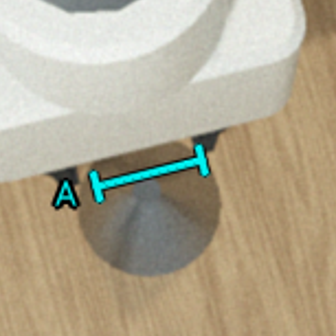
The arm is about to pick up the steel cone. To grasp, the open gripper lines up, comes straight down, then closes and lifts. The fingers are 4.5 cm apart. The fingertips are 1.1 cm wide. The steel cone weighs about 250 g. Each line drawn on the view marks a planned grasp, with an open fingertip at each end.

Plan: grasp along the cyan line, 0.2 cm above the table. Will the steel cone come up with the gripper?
No
